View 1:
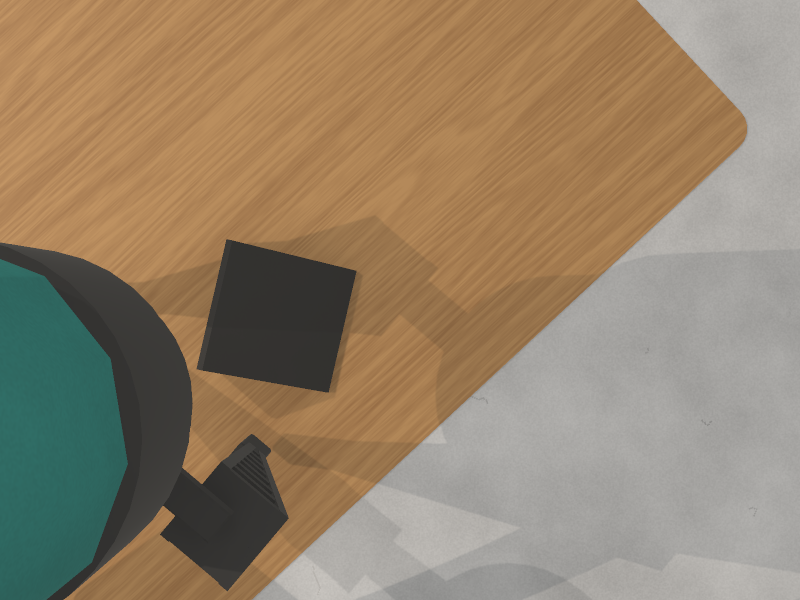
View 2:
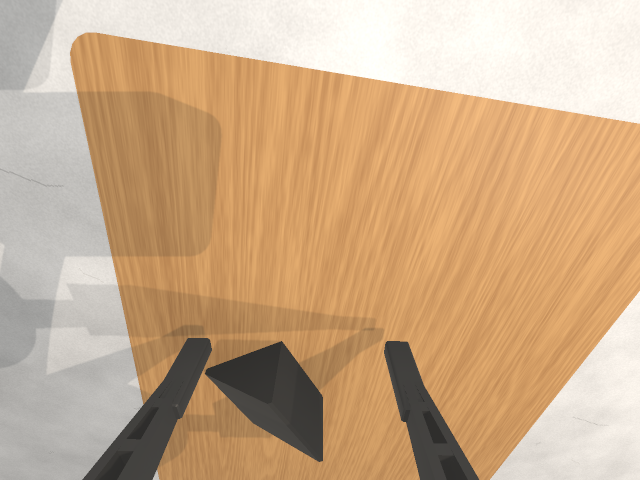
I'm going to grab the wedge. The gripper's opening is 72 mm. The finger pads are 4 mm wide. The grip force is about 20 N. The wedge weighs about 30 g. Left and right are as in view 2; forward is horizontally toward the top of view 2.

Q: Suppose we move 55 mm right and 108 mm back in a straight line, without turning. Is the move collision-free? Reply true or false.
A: false
